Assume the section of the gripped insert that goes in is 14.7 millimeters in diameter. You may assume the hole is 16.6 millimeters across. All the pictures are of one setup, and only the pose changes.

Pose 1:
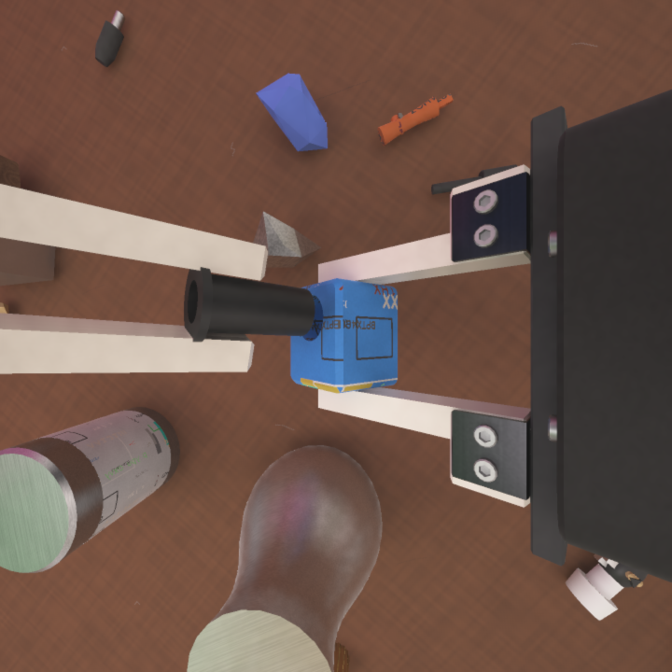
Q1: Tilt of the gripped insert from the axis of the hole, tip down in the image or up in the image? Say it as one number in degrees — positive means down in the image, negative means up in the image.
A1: 2
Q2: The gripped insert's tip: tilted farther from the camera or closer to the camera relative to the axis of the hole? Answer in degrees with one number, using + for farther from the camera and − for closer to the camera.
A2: 0
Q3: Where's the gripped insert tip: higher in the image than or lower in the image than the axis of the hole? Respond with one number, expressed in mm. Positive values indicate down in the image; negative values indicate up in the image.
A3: -1.6

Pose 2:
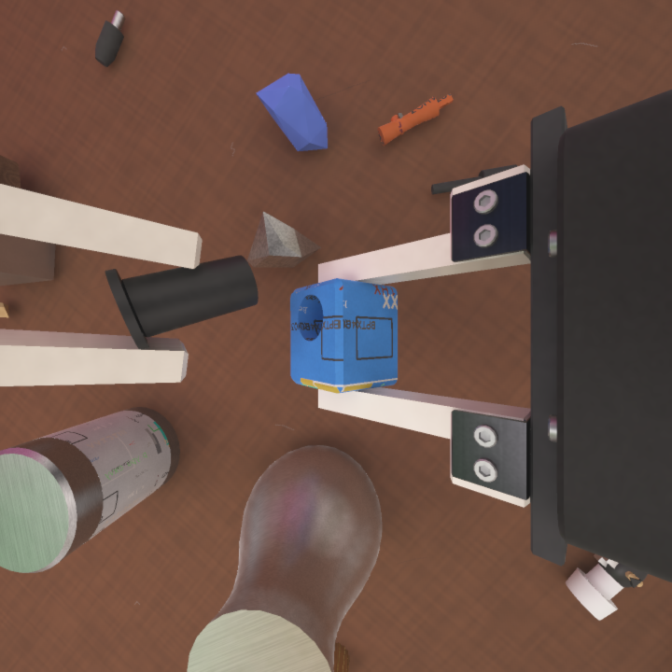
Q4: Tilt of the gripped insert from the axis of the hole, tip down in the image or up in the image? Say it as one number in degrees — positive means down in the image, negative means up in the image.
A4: -20
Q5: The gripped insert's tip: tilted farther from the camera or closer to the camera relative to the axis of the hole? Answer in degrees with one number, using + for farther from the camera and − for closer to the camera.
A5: -4
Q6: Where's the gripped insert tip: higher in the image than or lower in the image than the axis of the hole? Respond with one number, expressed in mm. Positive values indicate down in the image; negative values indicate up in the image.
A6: -10.1

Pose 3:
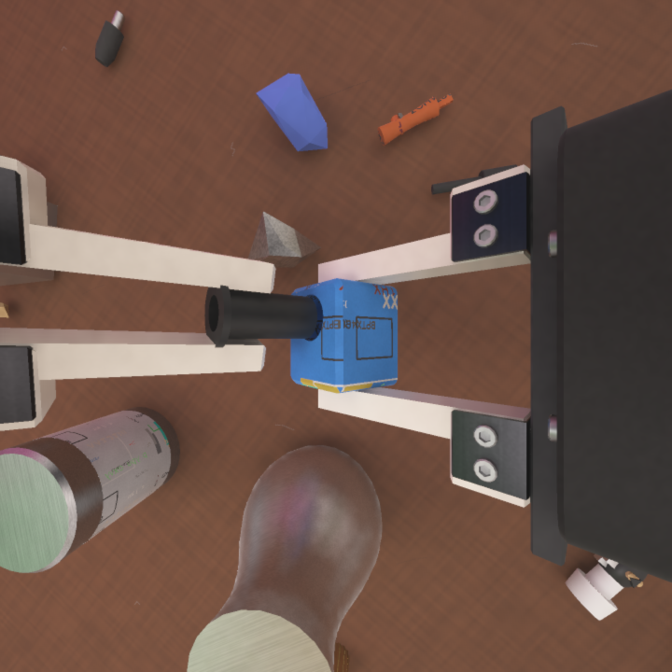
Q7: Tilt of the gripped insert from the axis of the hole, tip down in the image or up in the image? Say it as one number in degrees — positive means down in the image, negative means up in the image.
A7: 0
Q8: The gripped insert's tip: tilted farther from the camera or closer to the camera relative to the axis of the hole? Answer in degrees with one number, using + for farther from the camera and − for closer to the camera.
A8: 0
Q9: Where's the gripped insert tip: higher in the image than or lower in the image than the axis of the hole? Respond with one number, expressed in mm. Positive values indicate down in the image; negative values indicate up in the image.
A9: 0.0

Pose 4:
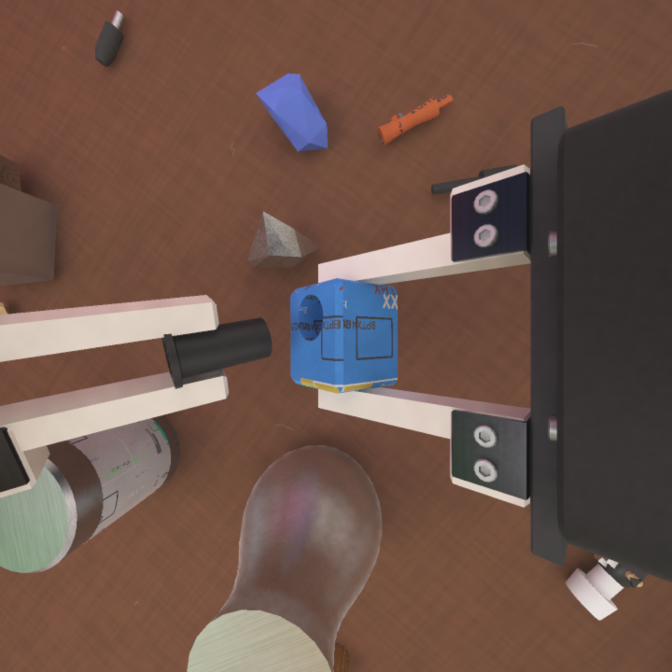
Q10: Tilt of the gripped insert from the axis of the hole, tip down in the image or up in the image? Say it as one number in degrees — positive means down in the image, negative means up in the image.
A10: -11
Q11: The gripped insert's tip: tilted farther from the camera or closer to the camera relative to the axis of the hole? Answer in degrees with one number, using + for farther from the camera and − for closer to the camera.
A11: -4
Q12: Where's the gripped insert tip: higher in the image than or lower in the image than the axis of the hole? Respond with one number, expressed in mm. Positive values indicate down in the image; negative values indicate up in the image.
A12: 7.4

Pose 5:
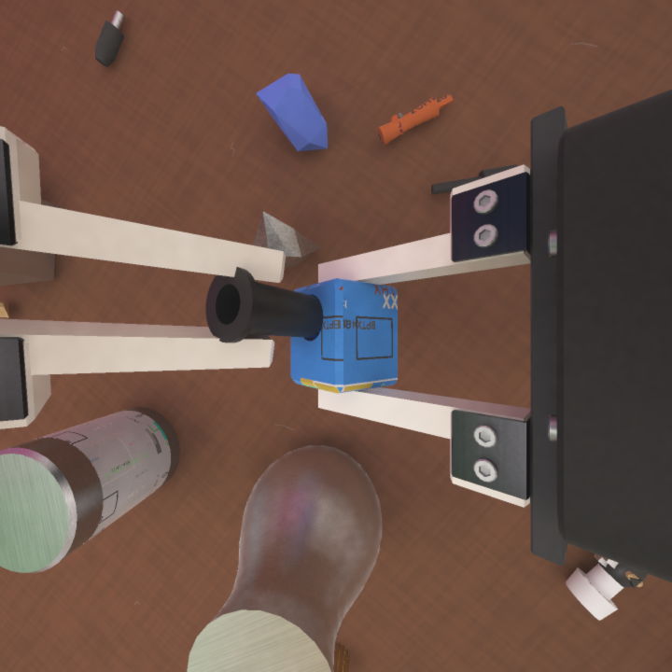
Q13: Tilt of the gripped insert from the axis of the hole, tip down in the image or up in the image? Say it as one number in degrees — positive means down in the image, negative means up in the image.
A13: 4
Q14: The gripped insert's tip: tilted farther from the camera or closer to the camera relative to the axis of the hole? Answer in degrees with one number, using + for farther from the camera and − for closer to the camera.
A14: 17
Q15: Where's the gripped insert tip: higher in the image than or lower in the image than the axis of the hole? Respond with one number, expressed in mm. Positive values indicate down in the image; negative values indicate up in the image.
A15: -0.5

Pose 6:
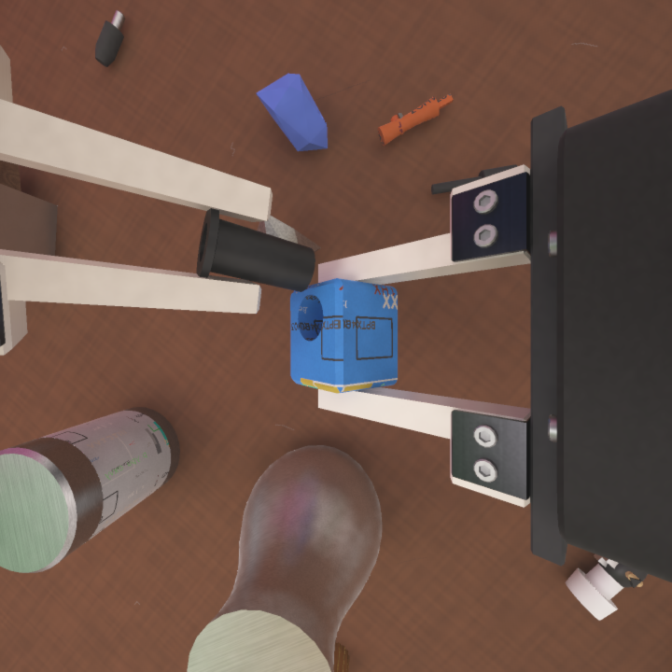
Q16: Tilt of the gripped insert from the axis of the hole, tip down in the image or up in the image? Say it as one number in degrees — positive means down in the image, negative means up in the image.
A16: 6
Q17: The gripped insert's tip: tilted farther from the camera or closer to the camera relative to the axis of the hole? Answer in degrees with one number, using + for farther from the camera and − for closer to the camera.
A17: -6
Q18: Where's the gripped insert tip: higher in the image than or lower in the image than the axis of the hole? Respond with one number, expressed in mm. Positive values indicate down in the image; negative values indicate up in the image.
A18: -15.9

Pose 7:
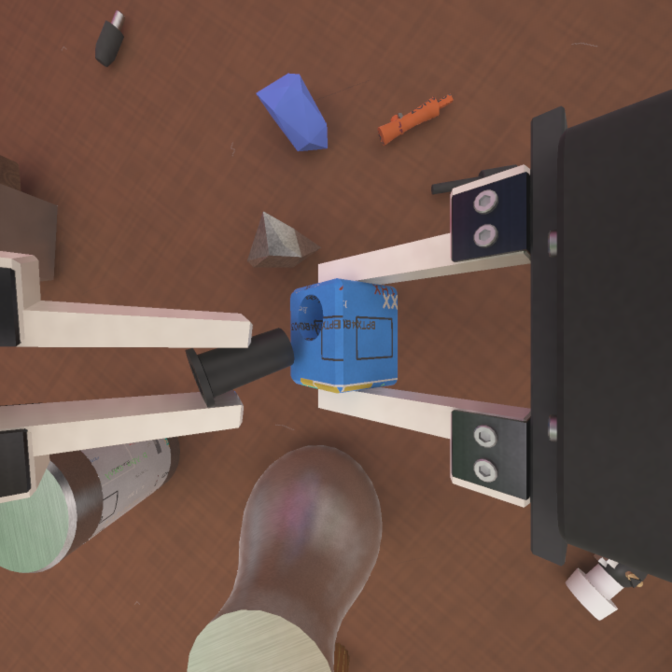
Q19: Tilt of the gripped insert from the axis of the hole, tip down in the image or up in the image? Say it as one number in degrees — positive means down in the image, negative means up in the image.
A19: -18
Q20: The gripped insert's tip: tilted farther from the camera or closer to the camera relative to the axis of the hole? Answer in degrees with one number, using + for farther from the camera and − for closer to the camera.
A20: -6
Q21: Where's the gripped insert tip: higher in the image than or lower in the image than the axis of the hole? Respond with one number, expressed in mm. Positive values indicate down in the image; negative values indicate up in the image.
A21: 10.5

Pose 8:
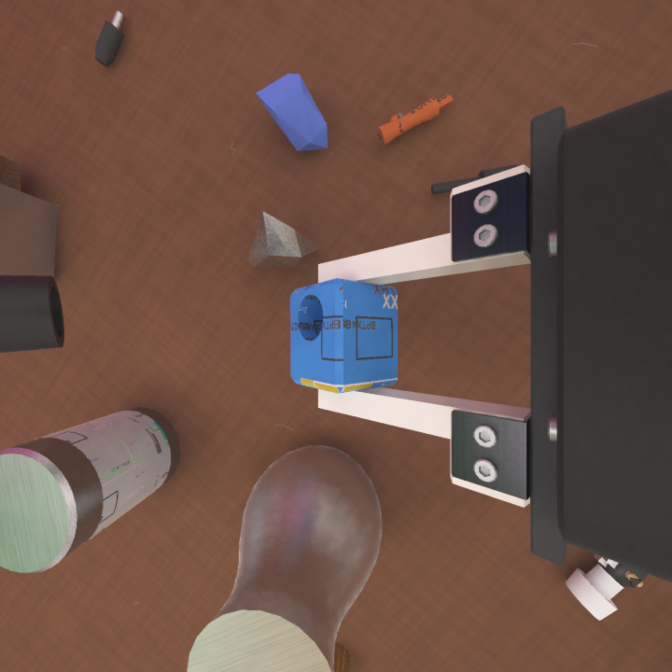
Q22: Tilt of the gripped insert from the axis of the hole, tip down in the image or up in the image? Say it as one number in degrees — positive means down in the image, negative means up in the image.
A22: -6
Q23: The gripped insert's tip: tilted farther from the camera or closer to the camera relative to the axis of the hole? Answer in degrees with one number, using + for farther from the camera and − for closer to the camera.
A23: -1
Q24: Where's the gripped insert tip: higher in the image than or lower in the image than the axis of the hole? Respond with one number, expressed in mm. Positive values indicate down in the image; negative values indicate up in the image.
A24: 1.2
